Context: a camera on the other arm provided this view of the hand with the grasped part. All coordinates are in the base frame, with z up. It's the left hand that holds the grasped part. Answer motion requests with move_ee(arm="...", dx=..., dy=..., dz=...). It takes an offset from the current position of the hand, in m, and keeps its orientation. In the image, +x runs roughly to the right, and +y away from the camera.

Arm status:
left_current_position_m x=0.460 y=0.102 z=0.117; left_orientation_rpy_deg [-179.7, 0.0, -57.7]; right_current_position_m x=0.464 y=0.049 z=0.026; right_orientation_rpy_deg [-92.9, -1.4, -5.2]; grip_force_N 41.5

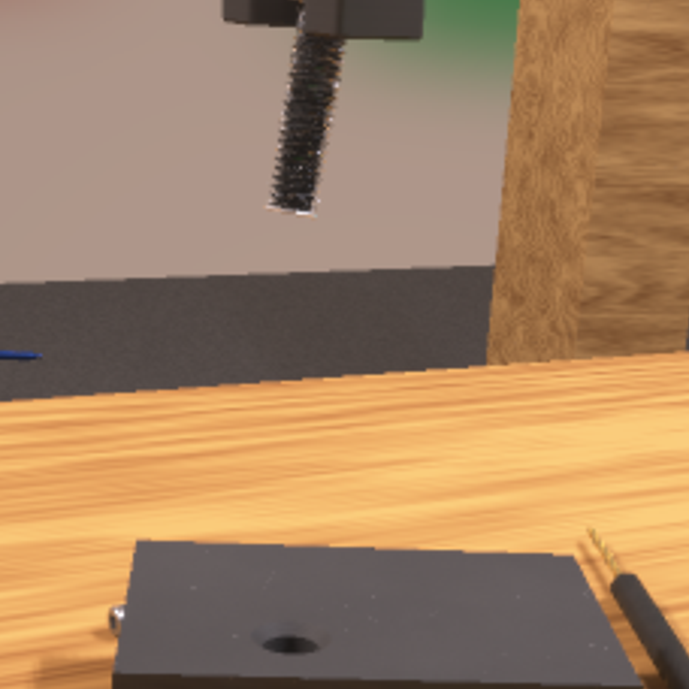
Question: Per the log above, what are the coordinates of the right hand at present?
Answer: x=0.464 y=0.049 z=0.026
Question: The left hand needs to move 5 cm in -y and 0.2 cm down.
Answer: move_ee(arm="left", dx=0.000, dy=-0.050, dz=-0.002)
